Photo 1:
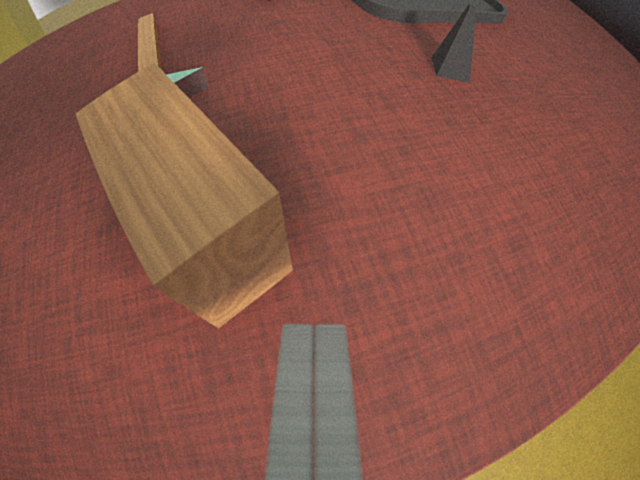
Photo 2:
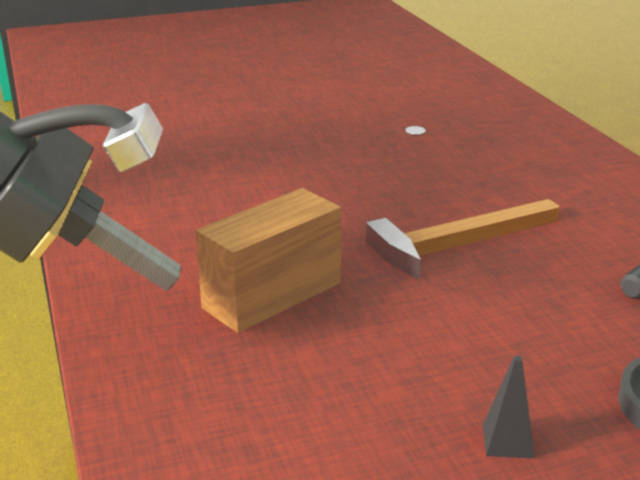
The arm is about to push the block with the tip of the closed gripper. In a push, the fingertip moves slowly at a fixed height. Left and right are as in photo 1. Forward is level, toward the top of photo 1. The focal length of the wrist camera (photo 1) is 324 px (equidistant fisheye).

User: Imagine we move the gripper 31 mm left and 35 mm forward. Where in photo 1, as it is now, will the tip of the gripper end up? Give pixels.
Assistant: (227, 236)

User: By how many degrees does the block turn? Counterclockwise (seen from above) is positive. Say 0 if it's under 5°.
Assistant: 0
